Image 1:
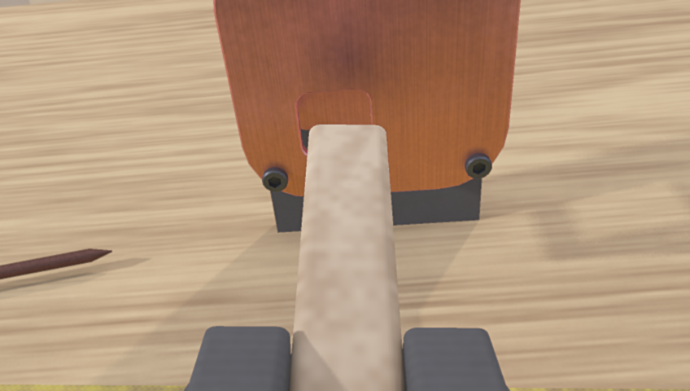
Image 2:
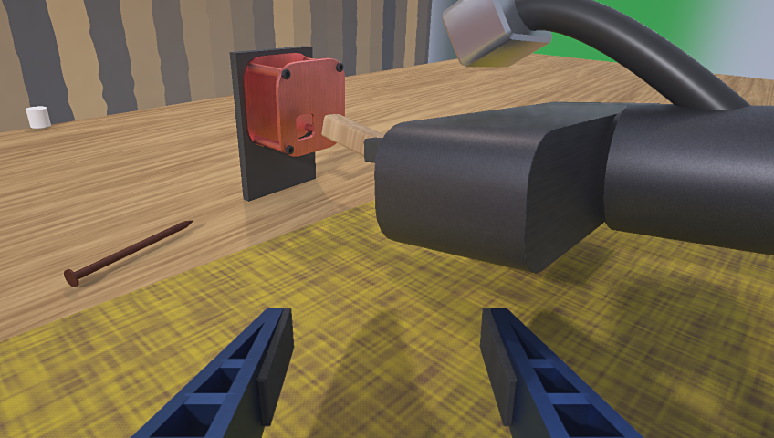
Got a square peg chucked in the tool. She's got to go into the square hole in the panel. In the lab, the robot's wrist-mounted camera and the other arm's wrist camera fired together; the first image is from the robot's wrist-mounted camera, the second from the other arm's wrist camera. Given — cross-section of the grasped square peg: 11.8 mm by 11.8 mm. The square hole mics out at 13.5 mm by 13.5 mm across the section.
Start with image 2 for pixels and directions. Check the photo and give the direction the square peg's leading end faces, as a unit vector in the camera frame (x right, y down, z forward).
[-0.75, -0.43, 0.50]
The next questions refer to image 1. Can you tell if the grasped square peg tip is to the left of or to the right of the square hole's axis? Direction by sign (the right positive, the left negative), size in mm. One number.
2.1
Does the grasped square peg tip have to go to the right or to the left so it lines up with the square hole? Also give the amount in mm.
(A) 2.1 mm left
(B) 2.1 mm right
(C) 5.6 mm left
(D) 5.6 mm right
A
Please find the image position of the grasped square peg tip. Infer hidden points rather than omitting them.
[347, 152]
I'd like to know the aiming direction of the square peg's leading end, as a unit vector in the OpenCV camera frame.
[0.01, -0.69, 0.73]
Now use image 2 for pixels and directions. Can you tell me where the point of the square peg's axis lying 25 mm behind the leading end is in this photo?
[363, 140]
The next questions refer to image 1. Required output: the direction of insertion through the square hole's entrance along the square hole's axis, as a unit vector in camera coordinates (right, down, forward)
[0.01, -0.57, 0.82]
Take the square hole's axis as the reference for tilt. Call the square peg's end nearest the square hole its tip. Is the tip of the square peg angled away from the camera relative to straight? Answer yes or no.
no
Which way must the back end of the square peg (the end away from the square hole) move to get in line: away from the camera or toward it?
Toward it
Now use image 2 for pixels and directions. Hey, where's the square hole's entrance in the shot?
[305, 126]
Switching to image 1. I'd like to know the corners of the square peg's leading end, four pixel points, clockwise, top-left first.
[312, 125], [382, 126], [379, 178], [314, 177]
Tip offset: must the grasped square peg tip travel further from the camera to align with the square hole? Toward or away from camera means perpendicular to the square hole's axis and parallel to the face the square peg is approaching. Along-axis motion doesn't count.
yes
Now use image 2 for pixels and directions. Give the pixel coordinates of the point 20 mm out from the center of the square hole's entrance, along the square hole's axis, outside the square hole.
[331, 133]
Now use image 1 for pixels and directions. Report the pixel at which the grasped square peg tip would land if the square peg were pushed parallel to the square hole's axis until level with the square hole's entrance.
[346, 105]
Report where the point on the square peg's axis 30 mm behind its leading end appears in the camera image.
[346, 309]
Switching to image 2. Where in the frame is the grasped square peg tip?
[330, 124]
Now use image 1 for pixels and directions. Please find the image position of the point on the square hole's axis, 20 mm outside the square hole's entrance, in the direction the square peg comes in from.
[333, 185]
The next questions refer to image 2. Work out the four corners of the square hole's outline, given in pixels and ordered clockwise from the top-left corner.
[296, 116], [314, 112], [314, 135], [297, 140]
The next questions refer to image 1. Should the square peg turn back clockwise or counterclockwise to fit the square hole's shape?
counterclockwise
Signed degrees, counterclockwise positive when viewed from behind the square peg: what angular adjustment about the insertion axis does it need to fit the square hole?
+5
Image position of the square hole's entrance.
[335, 125]
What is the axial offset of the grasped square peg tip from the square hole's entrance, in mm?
16.7 mm
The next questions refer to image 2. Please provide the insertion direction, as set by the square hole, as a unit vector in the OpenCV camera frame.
[-0.78, -0.29, 0.56]
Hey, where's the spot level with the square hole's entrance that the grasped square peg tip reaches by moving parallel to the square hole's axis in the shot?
[308, 119]
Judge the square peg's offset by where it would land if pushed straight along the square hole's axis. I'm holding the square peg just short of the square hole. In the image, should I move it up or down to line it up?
down
